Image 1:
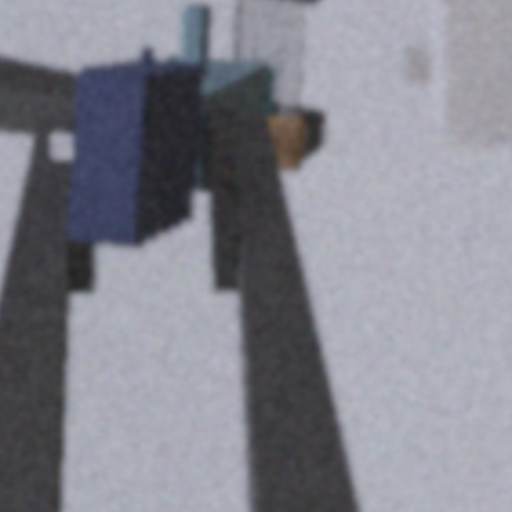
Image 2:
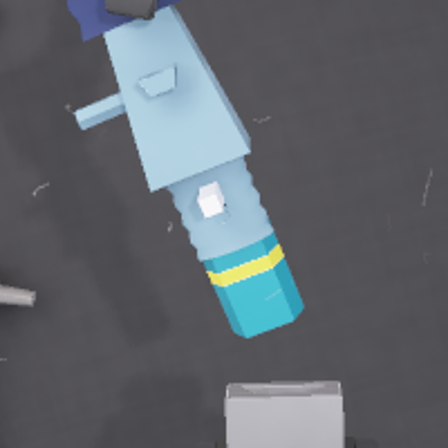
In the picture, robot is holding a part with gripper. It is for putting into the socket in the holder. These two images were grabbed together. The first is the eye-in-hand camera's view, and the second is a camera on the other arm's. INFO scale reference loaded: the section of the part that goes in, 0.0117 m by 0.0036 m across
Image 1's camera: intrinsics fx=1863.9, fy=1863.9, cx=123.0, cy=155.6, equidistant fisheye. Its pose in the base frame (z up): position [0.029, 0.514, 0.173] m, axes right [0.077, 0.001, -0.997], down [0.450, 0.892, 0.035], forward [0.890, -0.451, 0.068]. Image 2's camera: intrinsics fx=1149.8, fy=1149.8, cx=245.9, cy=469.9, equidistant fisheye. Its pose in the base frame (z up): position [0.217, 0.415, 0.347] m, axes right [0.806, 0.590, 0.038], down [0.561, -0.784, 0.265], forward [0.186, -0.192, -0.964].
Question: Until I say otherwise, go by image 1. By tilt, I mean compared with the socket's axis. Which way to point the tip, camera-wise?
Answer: Toward the camera.

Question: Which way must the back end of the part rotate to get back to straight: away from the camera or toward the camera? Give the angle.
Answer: Away from the camera, 18.9°

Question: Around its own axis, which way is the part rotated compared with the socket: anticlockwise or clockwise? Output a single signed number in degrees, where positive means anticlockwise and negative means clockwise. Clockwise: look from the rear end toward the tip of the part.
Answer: 0.2

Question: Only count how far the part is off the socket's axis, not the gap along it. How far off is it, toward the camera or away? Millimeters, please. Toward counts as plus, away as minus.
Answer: +2 mm

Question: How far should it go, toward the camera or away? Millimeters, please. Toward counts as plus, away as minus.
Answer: -2 mm
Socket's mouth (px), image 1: (265, 92)
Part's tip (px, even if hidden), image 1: (259, 110)
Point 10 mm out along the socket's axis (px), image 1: (261, 122)
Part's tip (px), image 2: (270, 325)
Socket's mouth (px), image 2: (283, 389)
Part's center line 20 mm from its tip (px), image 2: (221, 209)
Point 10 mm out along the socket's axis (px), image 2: (281, 326)
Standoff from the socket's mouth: 10 mm
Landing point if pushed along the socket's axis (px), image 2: (272, 390)
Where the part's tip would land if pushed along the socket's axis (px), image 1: (263, 80)
